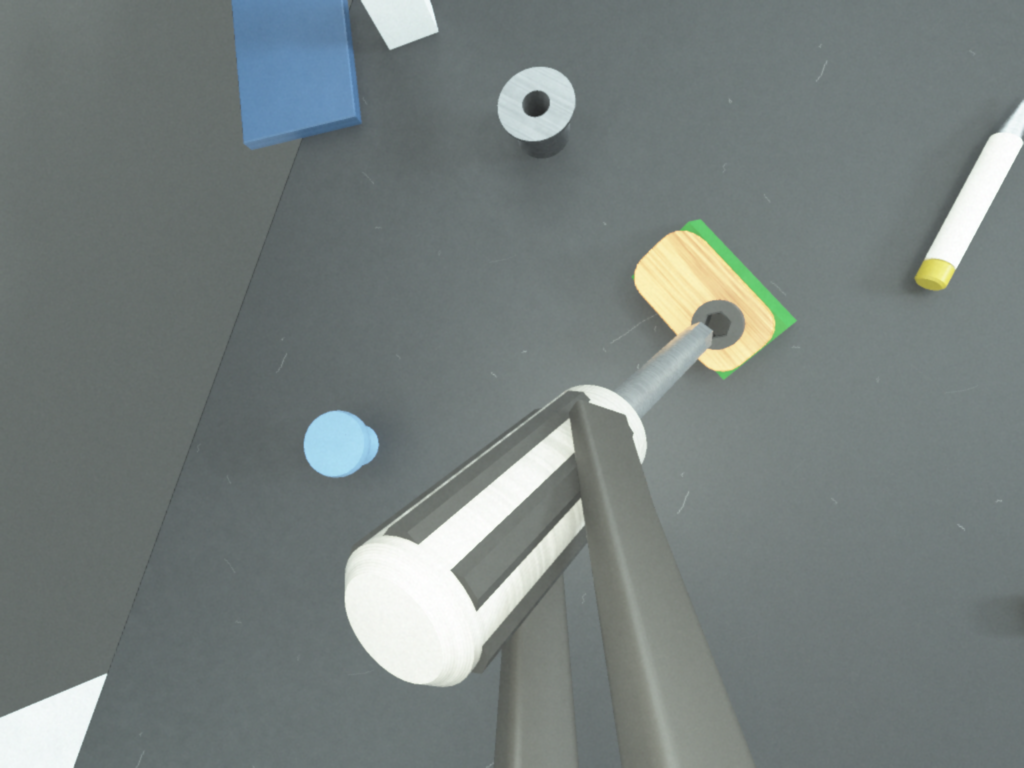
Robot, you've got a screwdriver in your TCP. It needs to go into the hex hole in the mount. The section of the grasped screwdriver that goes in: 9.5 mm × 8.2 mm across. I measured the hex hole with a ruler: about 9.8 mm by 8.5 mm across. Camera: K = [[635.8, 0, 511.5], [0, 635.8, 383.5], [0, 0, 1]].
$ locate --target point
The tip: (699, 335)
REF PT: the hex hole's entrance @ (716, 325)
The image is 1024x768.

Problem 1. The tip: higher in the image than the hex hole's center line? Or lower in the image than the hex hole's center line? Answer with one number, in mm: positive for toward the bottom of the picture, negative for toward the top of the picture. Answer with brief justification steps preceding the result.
Tip at (699, 335), hex hole at (716, 325)
Gap along the axis ≈ 39.0 mm
Pushed straight in, it lands at (717, 330)
Its miss has a component of 5.6 px toward the bottom of the picture
Scale that way ≈ 2.66 px/mm
Offset = 5.6 / 2.66 = 2.1 mm
So: 2.1

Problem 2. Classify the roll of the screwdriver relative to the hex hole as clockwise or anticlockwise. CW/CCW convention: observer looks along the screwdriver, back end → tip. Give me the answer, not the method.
Anticlockwise

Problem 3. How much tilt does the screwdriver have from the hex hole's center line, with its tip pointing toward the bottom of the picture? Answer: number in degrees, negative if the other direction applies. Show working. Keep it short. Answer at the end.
Tip at (699, 335)
50 mm back along its center line: (643, 388)
If it were straight, that would be at (666, 344)
The difference has a component of 45.8 px toward the bottom of the picture
At about 3.88 px/mm, that's 45.8 / 3.88 = 11.8 mm
Its back end leans asin(11.8 / 50) = 14° that way, so its tip points toward the top of the picture
So: -14

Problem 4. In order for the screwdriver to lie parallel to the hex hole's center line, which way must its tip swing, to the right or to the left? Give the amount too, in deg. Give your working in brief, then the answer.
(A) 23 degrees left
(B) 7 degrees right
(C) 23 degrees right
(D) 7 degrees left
Tip at (699, 335)
50 mm back along its center line: (643, 388)
If it were straight, that would be at (666, 344)
The difference has a component of 23.0 px to the left
At about 3.89 px/mm, that's 23.0 / 3.89 = 5.9 mm
Its back end leans asin(5.9 / 50) = 7° that way, so its tip points to the right
So: D

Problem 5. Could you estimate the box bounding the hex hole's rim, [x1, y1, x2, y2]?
[703, 312, 729, 337]

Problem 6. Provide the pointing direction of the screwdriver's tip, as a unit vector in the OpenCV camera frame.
[0.52, -0.34, 0.78]

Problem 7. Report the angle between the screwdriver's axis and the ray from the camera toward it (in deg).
23 degrees

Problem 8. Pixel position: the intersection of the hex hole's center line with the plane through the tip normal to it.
(698, 328)
